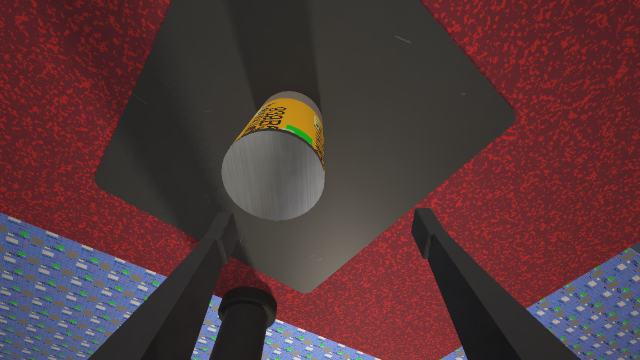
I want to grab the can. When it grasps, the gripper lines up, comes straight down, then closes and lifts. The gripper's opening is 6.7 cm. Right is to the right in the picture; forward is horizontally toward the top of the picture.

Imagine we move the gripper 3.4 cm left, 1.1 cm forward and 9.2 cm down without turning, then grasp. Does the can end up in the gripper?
No

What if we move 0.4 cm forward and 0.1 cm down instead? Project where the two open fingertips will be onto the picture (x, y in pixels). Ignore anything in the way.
[235, 214] and [413, 210]
